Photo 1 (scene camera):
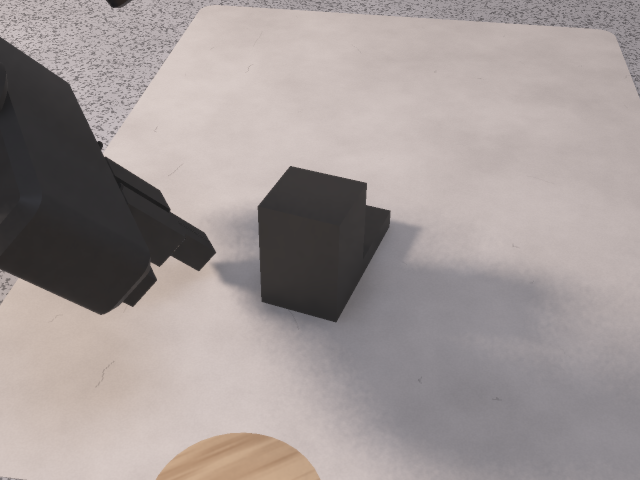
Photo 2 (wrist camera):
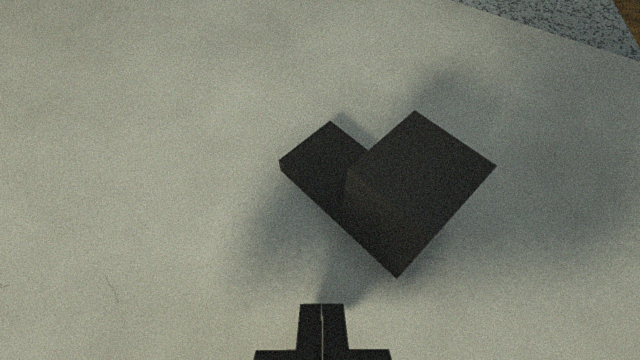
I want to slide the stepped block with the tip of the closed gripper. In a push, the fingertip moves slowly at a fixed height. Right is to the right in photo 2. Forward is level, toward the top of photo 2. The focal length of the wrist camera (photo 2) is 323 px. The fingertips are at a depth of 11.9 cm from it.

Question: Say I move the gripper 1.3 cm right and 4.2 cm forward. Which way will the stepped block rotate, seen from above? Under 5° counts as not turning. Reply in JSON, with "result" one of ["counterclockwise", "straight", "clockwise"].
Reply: {"result": "clockwise"}

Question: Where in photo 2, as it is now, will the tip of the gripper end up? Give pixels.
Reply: (353, 211)

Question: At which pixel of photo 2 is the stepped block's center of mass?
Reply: (388, 194)

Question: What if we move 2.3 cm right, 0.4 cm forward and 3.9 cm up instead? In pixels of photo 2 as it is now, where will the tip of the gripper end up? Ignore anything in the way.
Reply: (407, 282)

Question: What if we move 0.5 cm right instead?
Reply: (335, 316)

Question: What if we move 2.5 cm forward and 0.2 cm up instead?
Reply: (321, 250)
